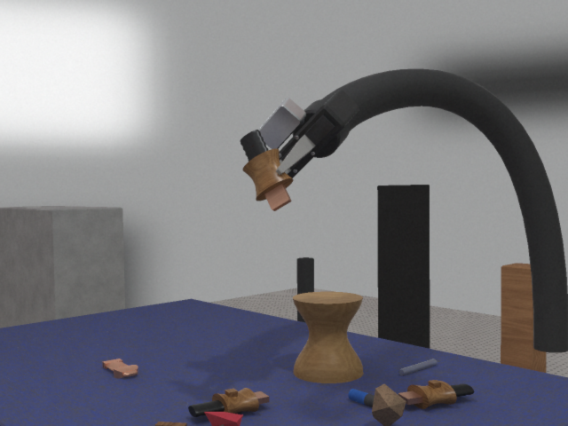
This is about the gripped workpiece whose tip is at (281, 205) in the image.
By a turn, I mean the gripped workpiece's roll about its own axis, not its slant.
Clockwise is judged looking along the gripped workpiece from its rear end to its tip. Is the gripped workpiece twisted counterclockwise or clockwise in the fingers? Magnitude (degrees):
Counterclockwise, 27°
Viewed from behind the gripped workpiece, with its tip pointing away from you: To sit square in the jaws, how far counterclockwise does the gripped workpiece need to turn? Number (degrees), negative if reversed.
-27
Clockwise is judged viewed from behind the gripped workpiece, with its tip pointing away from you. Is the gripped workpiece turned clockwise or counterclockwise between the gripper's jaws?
Counterclockwise
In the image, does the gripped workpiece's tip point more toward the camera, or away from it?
Toward
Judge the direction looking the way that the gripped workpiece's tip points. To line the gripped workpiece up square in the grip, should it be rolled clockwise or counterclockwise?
Clockwise
